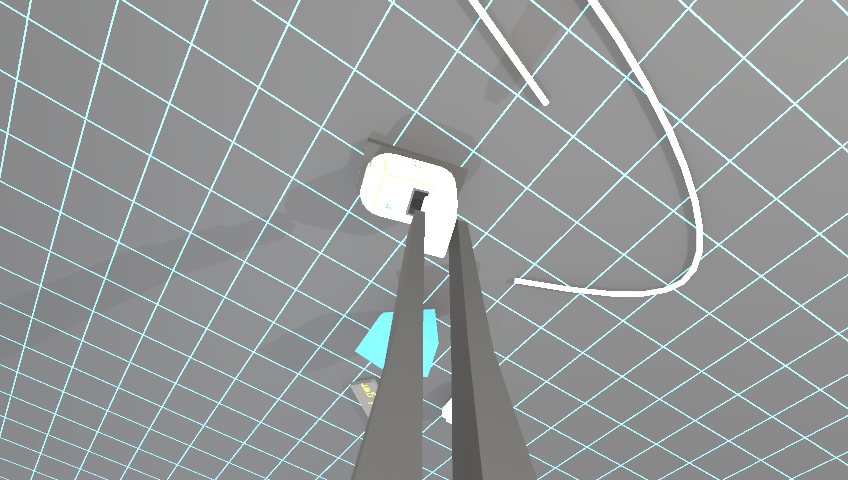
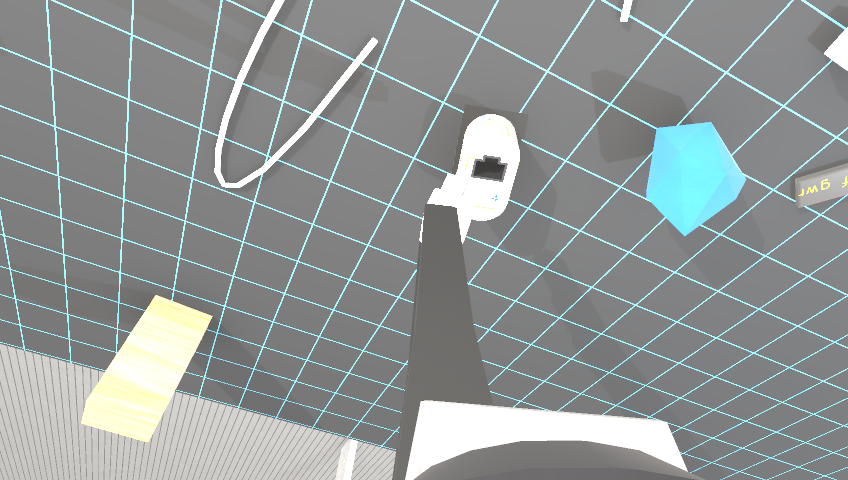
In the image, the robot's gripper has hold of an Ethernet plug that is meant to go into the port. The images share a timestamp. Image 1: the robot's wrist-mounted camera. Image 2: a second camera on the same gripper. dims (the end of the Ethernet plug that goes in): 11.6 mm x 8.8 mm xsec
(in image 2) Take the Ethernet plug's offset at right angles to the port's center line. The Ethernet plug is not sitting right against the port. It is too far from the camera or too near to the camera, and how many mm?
Too near to the camera, by 6.0 mm.
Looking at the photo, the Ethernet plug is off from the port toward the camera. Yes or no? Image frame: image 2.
Yes
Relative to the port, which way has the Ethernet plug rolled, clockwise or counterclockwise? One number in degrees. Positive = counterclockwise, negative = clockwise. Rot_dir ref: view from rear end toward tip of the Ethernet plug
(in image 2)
1
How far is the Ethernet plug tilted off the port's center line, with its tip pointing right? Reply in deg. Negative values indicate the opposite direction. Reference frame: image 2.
12
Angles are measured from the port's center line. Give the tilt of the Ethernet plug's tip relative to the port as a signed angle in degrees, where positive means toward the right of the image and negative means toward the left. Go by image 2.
+12°
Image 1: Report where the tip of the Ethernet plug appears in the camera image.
[434, 205]
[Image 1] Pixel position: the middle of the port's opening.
[419, 203]
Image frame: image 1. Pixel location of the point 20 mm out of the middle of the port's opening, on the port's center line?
[417, 228]
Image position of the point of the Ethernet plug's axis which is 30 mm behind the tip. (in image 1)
[435, 232]
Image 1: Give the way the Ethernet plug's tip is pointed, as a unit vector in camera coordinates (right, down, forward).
[-0.01, -0.37, 0.93]
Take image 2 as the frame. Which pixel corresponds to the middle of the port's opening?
[489, 170]
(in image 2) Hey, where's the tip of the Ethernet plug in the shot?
[461, 183]
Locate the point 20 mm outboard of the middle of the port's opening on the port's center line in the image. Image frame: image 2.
[491, 195]
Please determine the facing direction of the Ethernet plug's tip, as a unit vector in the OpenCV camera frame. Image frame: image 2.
[0.25, -0.59, 0.77]
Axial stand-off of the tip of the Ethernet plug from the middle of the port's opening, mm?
20.4 mm
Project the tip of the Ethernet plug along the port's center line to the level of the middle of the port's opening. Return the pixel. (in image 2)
[461, 159]
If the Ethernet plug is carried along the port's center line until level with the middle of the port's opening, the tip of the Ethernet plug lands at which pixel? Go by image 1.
[434, 181]
